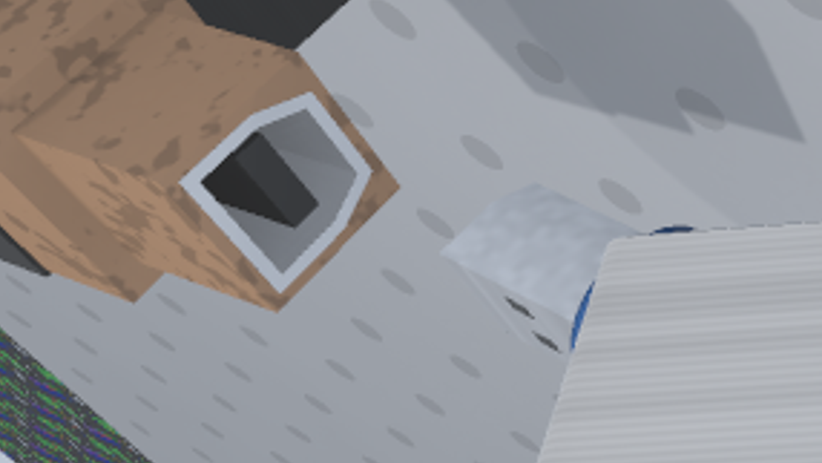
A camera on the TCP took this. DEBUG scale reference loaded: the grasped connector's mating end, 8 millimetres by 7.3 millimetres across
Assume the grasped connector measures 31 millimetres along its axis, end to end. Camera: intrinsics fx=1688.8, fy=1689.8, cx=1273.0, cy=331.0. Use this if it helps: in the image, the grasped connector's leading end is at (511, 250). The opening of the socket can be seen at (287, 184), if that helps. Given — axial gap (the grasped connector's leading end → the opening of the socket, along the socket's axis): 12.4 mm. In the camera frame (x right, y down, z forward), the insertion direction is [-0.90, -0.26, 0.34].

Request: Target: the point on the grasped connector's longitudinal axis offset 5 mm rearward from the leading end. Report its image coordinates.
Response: (567, 277)

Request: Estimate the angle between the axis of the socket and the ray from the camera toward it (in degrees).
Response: 40 degrees

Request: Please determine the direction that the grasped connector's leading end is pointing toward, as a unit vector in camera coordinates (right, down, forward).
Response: [-0.85, -0.36, 0.38]

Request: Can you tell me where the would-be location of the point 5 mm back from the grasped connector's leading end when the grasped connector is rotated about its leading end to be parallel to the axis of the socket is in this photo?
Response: (572, 270)

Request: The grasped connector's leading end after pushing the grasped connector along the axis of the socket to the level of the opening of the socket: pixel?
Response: (368, 203)

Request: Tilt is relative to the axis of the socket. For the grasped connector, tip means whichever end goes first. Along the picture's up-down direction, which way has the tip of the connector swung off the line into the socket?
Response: Upward

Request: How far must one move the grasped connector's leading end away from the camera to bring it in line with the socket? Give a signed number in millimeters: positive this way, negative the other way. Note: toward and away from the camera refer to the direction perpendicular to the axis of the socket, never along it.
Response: -6.0

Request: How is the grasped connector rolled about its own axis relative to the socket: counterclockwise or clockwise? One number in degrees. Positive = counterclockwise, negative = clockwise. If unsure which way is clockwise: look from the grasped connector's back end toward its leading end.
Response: 2
